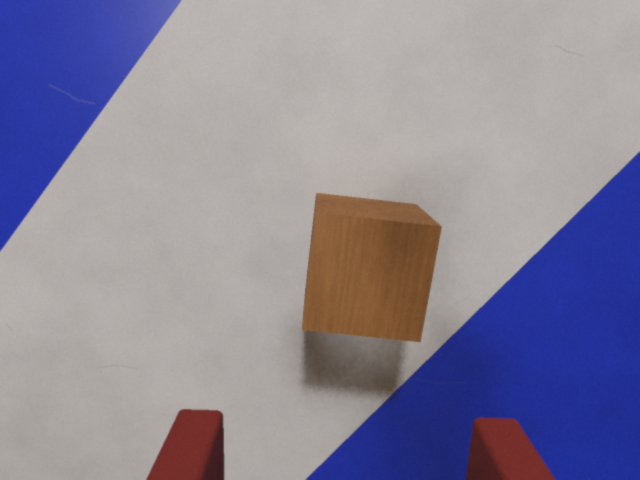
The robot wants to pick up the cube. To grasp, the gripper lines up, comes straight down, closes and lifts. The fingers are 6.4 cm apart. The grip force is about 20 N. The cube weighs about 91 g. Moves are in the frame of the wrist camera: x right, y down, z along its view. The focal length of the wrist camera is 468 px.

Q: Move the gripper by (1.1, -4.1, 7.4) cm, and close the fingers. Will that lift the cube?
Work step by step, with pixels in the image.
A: Open fingertips: (287, 271) and (439, 276)
Their height above the table: 5.7 cm
Way in: clear.
Between the pads: nothing. They close 0.3 cm short of it.
Answer: No
